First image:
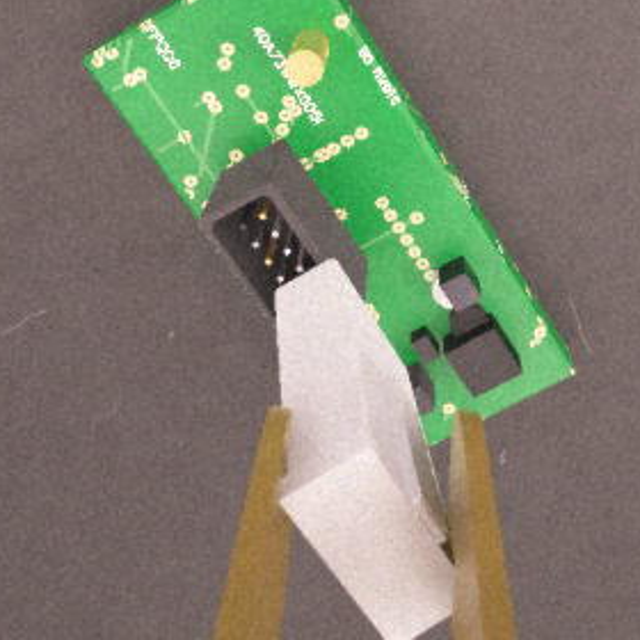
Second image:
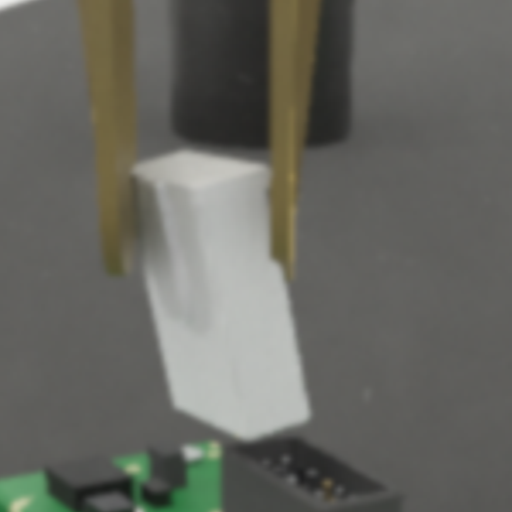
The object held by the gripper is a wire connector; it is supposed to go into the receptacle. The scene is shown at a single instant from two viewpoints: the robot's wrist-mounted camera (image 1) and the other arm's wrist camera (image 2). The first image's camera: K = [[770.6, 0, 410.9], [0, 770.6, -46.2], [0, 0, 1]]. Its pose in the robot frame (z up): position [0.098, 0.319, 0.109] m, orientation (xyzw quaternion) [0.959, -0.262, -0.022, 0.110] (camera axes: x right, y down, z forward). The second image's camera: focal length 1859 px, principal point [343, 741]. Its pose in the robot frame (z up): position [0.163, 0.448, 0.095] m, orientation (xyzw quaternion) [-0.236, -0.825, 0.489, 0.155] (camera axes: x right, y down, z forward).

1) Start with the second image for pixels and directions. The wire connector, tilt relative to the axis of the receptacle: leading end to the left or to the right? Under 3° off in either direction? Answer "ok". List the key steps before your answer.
Leading end at [240, 413]
20 mm back along its center line: [205, 245]
If it were straight, that would be at [240, 243]
The difference has a component of 34.4 px to the left
At about 8.83 px/mm, that's 34.4 / 8.83 = 3.9 mm
Its back end leans asin(3.9 / 20) = 11° that way, so its leading end points to the right
Answer: Right

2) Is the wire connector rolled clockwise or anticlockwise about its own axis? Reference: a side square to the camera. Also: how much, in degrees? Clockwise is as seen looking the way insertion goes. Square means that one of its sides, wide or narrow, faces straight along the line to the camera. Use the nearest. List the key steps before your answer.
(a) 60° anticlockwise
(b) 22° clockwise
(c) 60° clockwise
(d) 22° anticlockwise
Across its leading end, its midline runs from [208, 424] to [271, 403]
Square to the camera, that would run from [205, 420] to [275, 406]
So it's rolled about 22° anticlockwise
Answer: d

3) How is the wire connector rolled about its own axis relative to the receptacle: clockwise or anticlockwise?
Clockwise

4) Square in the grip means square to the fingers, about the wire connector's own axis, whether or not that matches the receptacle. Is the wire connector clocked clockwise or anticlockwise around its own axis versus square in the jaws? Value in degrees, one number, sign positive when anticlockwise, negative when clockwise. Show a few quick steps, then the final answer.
Across its leading end, its midline runs from [208, 424] to [271, 403]
Square in the fingers, that would run from [205, 419] to [275, 407]
So it's rolled about 29° anticlockwise
Answer: 29

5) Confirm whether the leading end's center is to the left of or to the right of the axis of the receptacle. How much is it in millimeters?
8.2 mm left

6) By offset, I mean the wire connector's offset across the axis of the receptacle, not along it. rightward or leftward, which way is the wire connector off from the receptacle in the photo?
leftward

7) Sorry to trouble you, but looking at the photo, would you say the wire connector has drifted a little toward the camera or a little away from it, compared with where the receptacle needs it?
away

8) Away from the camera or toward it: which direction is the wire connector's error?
Away from the camera.

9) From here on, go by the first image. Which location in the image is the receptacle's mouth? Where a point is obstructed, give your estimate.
[282, 272]

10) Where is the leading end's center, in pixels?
[342, 332]

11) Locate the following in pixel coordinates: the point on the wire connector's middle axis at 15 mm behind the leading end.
[360, 430]

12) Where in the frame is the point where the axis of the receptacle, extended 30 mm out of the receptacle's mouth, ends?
[234, 474]

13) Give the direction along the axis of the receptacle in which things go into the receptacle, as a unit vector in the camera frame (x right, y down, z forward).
[-0.02, -0.22, 0.97]

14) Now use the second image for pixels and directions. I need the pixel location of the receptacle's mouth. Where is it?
[309, 467]

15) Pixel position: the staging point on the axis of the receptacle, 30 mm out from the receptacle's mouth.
[313, 208]

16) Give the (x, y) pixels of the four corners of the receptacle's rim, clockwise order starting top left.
[230, 447], [294, 435], [392, 489], [325, 503]

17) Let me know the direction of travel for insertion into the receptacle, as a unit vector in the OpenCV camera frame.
[-0.03, 0.88, 0.47]

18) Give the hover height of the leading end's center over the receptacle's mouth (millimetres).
4.7

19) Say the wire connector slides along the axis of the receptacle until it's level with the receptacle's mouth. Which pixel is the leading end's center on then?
[240, 451]

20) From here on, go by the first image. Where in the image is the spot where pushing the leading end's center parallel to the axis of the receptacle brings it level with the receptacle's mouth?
[345, 307]
